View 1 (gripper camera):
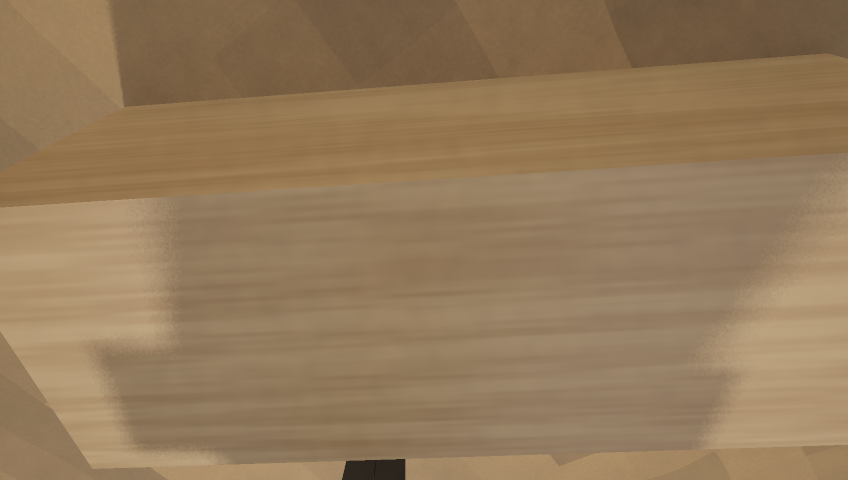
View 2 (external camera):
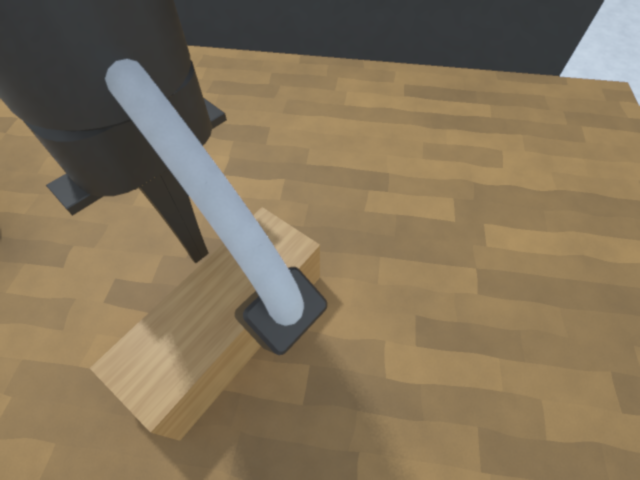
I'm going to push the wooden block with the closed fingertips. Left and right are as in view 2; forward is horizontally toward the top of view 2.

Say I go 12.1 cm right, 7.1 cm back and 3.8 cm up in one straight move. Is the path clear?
No.
